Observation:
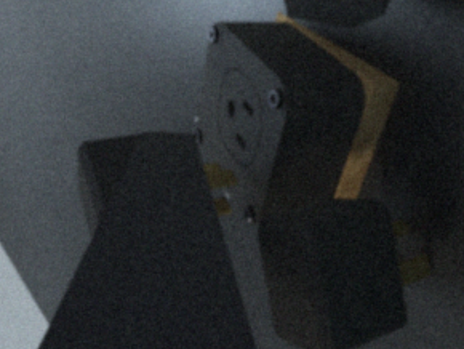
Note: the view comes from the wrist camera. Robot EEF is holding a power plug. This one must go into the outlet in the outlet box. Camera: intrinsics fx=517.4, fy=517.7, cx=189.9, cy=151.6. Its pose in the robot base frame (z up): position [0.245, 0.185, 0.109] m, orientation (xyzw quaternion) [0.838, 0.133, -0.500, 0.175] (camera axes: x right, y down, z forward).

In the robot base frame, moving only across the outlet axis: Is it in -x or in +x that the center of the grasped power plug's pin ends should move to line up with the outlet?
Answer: -x
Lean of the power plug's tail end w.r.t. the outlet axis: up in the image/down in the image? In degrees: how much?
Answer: 3° down
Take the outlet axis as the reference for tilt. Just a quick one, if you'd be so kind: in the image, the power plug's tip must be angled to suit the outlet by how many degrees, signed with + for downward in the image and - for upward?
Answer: +3°
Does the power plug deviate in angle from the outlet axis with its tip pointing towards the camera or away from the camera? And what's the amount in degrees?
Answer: 1° towards
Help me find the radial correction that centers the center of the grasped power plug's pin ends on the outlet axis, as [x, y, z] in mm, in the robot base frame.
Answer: [-8.8, 18.5, -1.6]
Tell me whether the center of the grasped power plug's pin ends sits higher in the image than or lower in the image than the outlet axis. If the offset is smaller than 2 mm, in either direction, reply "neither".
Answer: Lower
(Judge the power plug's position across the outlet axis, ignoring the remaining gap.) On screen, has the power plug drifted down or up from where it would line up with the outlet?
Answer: Down
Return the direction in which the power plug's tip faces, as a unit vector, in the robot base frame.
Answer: [0.13, 0.04, -0.99]
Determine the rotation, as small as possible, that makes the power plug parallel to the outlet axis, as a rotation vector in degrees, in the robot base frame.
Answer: [-3, 0, 0]
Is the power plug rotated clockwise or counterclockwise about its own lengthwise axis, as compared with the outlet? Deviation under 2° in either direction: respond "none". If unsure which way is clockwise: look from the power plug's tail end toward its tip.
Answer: Clockwise
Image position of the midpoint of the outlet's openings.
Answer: (238, 117)
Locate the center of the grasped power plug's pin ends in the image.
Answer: (225, 180)
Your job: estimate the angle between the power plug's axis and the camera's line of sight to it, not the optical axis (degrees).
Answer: 68
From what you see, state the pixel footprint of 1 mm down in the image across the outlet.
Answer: 3.0
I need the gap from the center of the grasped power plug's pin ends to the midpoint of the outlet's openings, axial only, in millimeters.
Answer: 6.6
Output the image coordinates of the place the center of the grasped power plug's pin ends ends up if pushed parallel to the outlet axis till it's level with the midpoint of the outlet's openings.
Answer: (243, 178)
